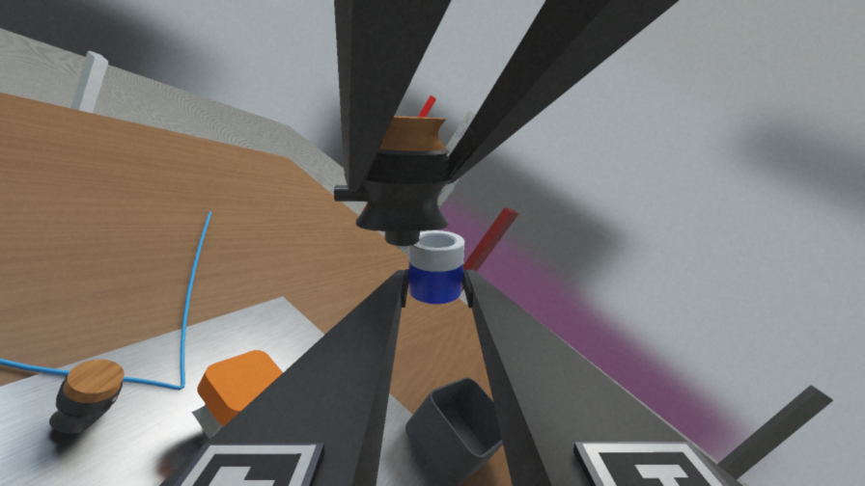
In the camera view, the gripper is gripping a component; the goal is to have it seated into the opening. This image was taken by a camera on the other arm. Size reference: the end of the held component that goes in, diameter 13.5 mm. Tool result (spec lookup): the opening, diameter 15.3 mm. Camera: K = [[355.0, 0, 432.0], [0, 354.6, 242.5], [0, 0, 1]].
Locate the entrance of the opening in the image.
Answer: (436, 239)
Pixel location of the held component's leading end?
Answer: (402, 240)
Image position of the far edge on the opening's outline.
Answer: (436, 233)
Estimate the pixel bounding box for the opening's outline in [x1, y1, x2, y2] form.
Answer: [418, 233, 455, 246]
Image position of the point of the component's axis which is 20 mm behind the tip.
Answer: (402, 189)
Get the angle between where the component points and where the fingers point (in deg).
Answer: 46 deg
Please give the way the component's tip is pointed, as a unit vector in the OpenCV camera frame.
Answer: [-0.04, 0.94, 0.35]
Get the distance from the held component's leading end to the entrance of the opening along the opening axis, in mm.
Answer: 2.5 mm
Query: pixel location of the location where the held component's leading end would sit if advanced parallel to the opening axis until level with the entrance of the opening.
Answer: (402, 246)
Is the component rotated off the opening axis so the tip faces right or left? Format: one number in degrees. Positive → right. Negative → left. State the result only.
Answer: -1
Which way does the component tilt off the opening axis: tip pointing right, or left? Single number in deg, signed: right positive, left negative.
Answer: -1
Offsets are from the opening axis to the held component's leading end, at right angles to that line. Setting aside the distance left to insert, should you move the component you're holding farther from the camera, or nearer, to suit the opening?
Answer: Farther
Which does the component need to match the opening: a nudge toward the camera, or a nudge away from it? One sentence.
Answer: It needs a nudge away from the camera.
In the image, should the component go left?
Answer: No
